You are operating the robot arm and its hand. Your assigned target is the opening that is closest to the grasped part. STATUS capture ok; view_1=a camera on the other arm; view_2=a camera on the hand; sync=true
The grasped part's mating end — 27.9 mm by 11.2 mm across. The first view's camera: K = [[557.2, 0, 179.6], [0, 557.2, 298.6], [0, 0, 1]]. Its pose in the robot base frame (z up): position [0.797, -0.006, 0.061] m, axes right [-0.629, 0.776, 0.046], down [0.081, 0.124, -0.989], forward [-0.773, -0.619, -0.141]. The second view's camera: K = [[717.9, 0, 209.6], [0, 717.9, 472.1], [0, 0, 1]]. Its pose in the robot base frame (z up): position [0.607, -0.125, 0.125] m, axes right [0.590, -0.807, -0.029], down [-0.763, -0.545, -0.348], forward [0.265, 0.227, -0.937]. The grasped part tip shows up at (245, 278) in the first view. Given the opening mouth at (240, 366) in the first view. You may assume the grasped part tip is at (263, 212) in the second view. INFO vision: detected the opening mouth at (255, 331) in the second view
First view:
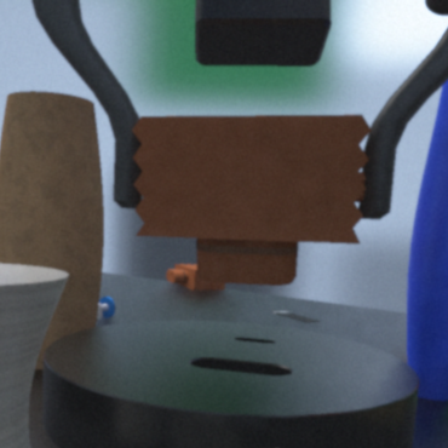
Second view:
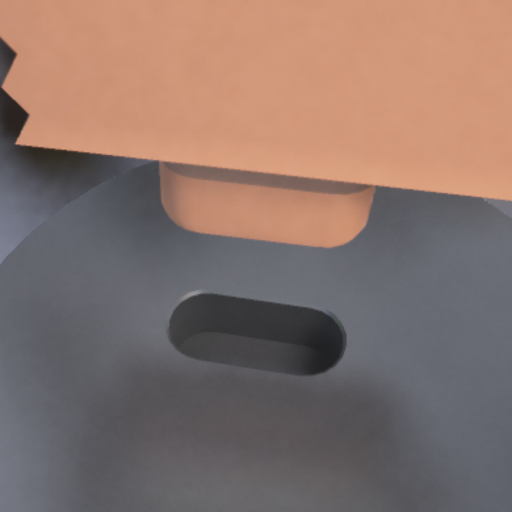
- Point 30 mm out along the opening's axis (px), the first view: (246, 263)
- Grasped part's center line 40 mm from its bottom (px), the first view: (250, 129)
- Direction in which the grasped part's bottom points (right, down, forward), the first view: [0.01, 0.95, 0.31]
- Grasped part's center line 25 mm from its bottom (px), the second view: (281, 18)
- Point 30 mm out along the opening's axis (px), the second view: (262, 208)
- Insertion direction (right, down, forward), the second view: [0.03, 0.35, 0.94]
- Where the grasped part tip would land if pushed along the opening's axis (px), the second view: (257, 317)
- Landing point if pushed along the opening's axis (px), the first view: (239, 368)
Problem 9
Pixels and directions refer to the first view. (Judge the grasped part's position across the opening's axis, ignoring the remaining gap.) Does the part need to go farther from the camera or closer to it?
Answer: Farther from the camera, by 2.7 mm.
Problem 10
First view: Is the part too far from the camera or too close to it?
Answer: Too close to the camera, by 2.7 mm.
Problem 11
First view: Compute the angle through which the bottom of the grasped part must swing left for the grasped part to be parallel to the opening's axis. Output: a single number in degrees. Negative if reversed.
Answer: 2
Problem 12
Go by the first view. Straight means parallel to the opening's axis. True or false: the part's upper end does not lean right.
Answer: true
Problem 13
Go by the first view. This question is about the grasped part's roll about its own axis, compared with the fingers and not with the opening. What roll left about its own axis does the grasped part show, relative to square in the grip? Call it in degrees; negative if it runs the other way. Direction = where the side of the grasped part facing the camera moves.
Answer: 4
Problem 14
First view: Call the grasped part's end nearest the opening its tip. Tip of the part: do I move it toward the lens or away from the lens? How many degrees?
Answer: Toward the lens, 10°
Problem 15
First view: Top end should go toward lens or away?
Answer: away
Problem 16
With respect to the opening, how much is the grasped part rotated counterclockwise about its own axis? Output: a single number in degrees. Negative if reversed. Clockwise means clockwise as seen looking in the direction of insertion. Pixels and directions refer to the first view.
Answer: 2
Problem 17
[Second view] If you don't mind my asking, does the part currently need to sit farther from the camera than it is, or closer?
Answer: closer
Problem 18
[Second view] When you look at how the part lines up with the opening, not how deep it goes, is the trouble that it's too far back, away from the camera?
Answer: Yes
